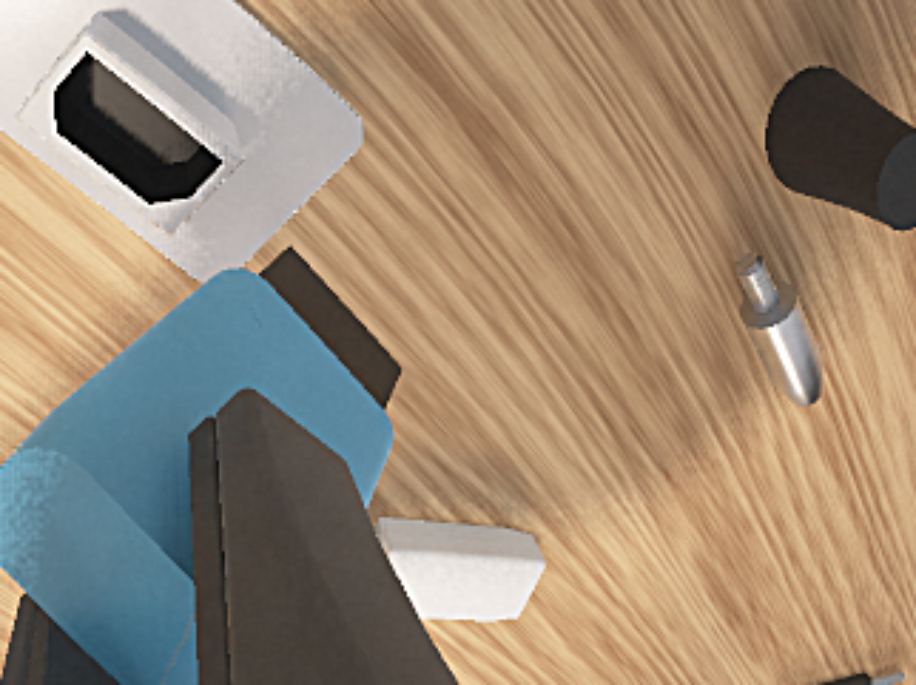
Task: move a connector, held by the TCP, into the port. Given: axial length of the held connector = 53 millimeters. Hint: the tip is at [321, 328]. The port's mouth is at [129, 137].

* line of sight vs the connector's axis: 25°
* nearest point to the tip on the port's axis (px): [127, 152]
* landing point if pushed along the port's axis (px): [313, 304]

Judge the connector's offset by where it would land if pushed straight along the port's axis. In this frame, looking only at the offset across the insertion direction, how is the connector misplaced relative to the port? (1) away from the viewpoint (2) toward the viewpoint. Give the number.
1

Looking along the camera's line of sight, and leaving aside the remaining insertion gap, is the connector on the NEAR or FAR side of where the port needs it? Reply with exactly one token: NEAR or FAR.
FAR

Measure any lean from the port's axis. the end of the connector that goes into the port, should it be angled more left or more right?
left

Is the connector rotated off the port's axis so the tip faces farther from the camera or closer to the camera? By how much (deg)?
farther, 10°

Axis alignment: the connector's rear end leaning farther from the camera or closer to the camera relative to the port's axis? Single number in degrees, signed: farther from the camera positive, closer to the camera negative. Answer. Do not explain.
-10
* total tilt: 24°
